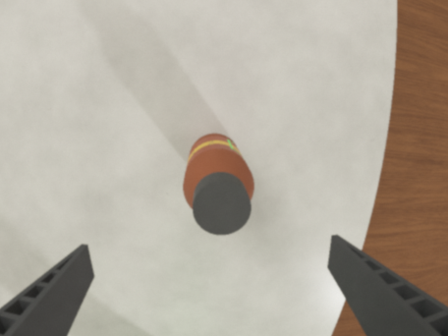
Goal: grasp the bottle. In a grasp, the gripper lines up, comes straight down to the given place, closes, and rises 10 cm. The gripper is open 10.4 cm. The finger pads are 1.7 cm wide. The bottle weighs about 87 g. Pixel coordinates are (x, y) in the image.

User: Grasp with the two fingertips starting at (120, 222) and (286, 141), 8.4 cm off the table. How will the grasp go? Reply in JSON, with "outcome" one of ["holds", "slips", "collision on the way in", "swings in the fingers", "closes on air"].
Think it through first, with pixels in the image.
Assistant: Way in: clear.
The fingers overlap it by 2.4 cm from their tips.
Width at the pads: 3.3 cm
Once gripped, the pads press on it about 15° from head-on.
Weight: about 87 g
Center of mass: (216, 174), 0.8 cm horizontally from the middle of where it's gripped
The pads can hold that.
Answer: {"outcome": "holds"}
